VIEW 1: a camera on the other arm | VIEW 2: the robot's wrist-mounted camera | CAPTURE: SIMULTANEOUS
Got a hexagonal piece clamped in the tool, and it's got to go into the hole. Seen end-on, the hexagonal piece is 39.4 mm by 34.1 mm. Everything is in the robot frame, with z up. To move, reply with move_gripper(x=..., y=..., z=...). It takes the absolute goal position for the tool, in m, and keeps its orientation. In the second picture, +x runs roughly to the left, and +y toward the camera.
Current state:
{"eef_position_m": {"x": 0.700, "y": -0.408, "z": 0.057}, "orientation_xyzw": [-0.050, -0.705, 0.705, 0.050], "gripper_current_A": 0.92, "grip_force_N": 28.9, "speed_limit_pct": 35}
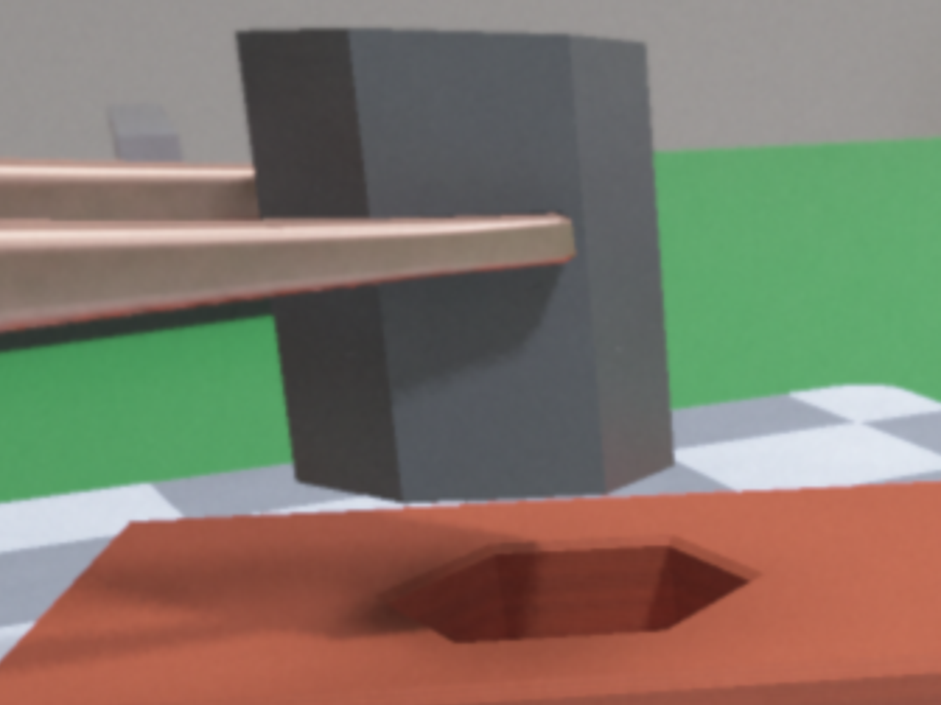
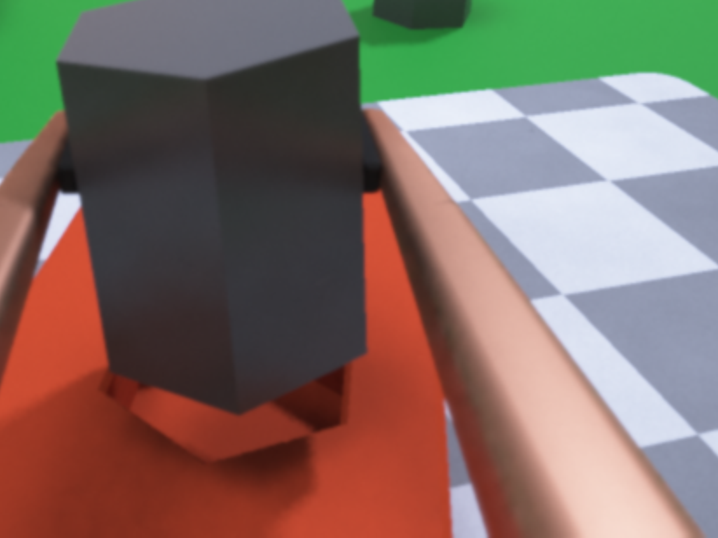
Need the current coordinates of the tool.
{"x": 0.700, "y": -0.408, "z": 0.057}
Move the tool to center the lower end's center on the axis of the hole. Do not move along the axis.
move_gripper(x=0.699, y=-0.415, z=0.057)
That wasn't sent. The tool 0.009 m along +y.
move_gripper(x=0.700, y=-0.399, z=0.057)
